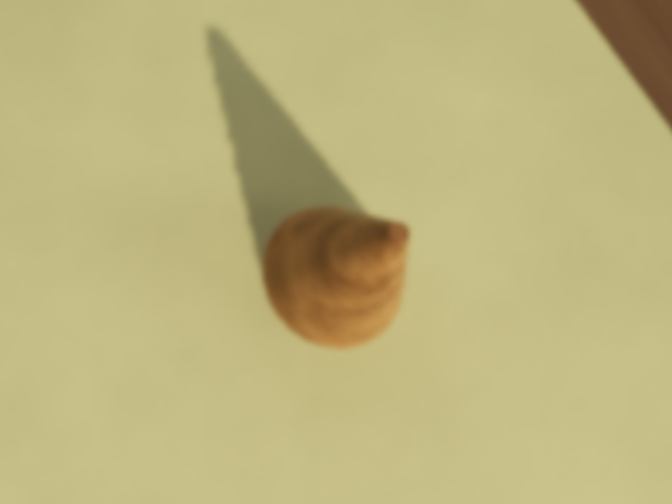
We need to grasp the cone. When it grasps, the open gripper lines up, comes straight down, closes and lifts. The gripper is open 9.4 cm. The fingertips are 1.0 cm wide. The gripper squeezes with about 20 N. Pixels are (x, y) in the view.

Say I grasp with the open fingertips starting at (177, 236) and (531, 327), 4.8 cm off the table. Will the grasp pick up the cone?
No
